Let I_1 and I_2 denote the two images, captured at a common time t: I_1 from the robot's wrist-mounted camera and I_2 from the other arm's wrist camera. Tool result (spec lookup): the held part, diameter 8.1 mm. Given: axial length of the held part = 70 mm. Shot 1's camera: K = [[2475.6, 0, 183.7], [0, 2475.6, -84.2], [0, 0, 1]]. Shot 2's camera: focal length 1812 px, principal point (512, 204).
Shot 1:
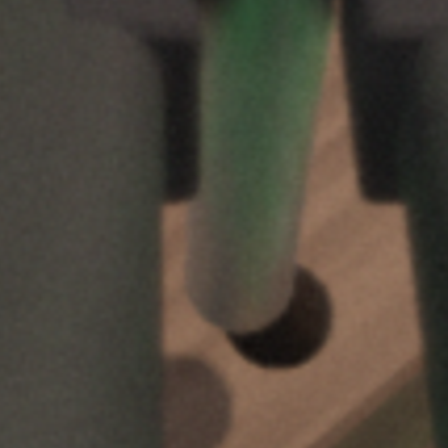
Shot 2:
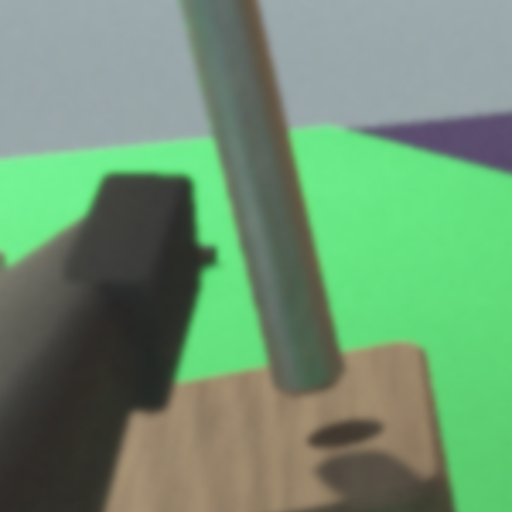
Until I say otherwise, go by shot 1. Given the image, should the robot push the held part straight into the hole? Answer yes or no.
No. Swing the held part's rear end 2.5° towards the camera, pivoting on its tip. Move the held part 3 mm right. Then push it straight in.
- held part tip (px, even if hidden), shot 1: (238, 285)
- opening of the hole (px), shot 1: (277, 316)
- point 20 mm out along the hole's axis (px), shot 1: (291, 236)
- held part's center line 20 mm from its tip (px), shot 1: (247, 186)
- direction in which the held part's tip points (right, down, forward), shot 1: [-0.01, 0.47, 0.89]
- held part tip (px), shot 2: (311, 387)
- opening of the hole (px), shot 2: (345, 433)
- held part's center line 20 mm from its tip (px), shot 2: (268, 208)
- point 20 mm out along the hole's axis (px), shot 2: (310, 258)
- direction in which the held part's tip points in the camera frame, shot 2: [0.21, 0.96, 0.19]
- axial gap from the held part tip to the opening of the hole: 6 mm
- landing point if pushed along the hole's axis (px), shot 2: (323, 443)
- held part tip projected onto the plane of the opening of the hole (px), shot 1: (235, 309)
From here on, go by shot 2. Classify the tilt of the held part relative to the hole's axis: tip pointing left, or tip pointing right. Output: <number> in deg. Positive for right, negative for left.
2.0
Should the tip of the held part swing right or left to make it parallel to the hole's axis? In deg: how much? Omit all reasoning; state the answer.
2.0° left
